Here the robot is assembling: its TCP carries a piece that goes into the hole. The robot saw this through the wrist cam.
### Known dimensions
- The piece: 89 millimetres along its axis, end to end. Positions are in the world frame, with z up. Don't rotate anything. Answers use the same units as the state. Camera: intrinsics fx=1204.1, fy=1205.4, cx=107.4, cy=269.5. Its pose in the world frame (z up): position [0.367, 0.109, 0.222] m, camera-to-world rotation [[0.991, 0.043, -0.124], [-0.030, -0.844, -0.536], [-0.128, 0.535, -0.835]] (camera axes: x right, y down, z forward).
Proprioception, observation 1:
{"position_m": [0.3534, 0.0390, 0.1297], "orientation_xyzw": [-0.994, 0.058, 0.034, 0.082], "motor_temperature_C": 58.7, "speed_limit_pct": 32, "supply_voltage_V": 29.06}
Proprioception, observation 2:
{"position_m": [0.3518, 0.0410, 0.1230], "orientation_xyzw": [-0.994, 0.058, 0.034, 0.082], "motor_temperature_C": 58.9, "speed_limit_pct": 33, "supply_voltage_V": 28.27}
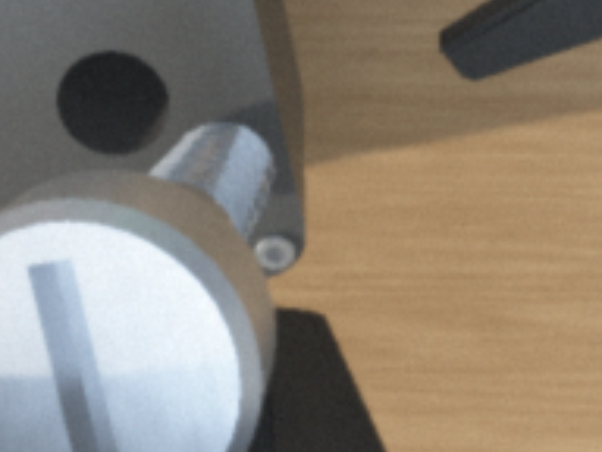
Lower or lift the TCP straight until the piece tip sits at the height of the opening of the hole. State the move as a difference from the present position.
[0.0000, 0.0000, -0.0042]

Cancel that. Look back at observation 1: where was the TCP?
[0.3534, 0.0390, 0.1297]

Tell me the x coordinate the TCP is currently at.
0.3518
